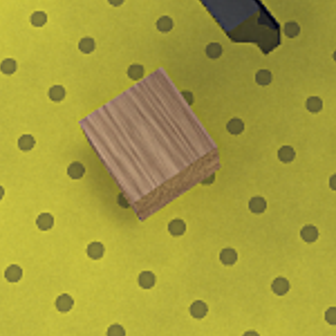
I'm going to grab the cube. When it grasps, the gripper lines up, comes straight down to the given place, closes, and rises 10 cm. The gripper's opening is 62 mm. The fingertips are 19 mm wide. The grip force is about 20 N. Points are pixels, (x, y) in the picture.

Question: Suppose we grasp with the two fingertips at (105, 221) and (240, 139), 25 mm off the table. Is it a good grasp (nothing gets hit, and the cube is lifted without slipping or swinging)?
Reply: Yes.
